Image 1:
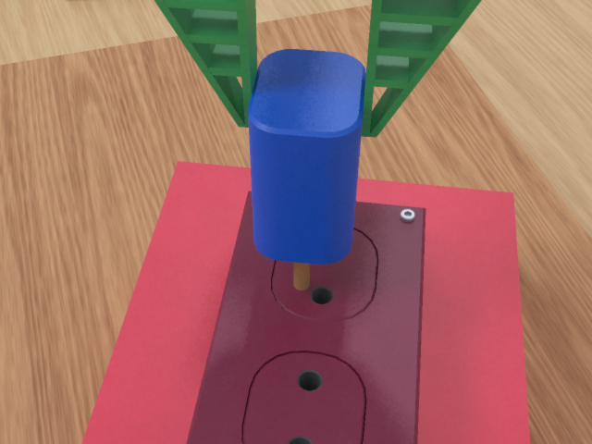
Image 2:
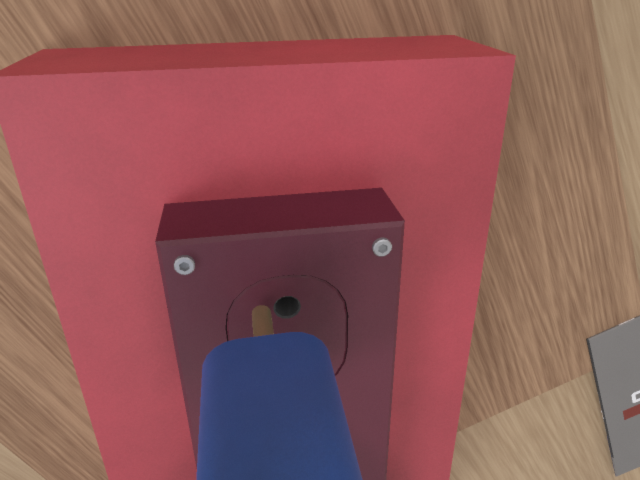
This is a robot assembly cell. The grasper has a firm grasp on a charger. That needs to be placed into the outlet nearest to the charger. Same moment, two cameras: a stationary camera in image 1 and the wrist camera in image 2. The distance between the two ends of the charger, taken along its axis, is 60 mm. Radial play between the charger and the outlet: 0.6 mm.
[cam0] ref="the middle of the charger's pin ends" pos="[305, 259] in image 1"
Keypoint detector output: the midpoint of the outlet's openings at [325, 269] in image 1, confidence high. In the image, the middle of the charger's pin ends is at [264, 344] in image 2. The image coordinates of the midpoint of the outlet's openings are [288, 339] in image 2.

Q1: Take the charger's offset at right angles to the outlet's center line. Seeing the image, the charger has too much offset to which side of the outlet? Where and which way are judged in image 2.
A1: The left

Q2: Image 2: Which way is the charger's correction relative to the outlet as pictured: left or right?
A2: Right
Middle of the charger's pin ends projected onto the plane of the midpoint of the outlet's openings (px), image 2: [264, 338]
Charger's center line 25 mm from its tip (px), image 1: [306, 196]
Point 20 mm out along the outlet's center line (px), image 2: [298, 399]
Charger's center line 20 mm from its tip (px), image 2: [271, 406]
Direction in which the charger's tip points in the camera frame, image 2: [-0.16, -0.47, 0.87]
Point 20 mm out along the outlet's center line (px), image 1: [327, 220]
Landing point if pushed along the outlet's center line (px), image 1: [304, 264]

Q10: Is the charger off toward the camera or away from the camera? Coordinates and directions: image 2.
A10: toward the camera

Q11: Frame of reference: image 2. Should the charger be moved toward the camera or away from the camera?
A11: away from the camera

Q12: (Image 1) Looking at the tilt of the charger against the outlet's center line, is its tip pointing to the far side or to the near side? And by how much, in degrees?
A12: 0 deg

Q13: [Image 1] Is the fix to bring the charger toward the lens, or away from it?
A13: Toward the lens, 1.5 mm.

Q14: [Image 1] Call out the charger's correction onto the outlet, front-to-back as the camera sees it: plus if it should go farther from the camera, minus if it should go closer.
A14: -1.5 mm
